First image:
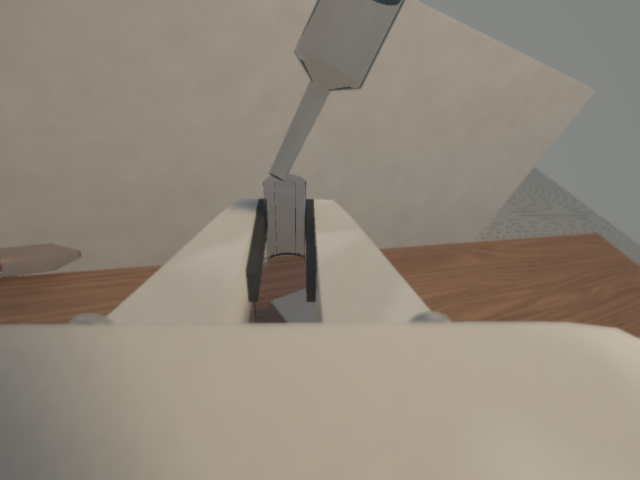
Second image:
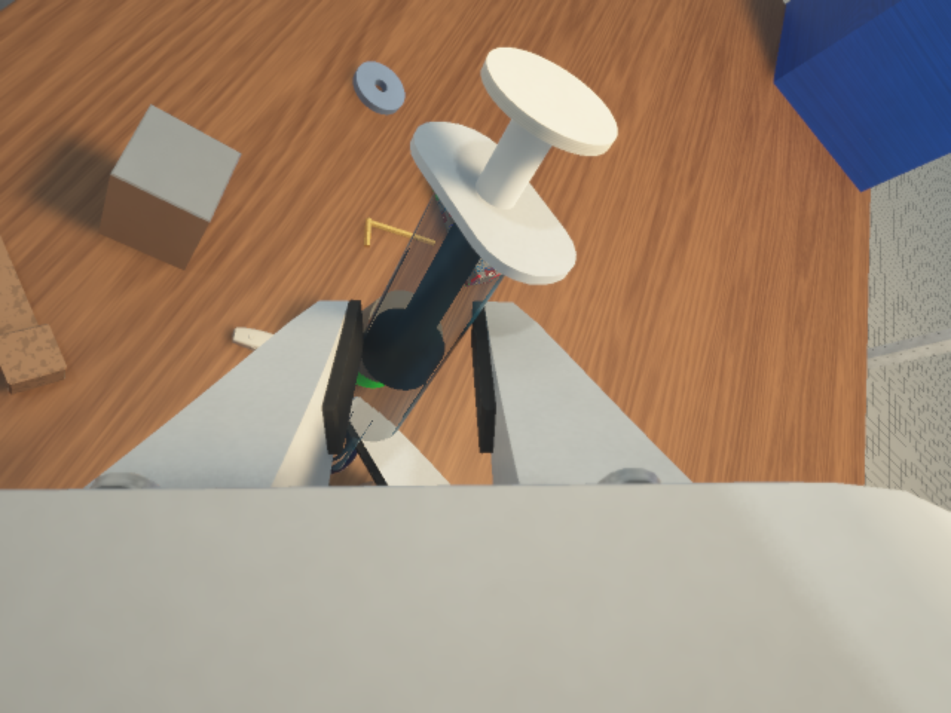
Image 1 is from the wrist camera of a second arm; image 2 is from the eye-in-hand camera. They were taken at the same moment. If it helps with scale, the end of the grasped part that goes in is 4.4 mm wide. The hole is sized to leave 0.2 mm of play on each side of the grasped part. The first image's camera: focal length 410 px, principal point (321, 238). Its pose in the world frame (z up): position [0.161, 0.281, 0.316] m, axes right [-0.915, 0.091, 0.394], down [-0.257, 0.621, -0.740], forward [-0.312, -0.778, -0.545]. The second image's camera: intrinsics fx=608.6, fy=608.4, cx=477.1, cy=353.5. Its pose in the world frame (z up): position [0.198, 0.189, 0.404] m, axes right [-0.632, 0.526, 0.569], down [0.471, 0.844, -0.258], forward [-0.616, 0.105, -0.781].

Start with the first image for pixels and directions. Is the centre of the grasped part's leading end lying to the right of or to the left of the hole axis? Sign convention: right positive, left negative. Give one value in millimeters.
-1.7
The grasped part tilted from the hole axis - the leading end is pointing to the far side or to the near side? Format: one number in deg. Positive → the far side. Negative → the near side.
-18
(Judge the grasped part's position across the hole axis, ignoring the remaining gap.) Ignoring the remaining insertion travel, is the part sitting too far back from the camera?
No.
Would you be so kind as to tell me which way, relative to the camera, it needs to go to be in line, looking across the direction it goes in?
Away from the camera
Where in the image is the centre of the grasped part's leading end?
(276, 177)
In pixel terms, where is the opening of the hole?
(284, 183)
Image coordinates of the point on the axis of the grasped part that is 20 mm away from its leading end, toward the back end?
(320, 85)
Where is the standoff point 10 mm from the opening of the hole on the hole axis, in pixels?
(283, 139)
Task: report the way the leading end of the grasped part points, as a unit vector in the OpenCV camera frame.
[-0.45, 0.87, 0.21]
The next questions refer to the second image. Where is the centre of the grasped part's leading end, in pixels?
(335, 462)
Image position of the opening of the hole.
(329, 440)
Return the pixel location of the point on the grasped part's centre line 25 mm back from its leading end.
(370, 402)
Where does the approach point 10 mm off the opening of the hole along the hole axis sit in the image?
(330, 440)
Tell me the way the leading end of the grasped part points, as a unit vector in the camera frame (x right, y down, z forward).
[-0.43, 0.58, 0.69]
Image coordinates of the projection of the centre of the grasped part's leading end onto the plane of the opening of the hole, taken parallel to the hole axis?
(334, 462)
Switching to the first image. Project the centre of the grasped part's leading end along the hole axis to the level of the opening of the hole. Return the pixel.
(277, 193)
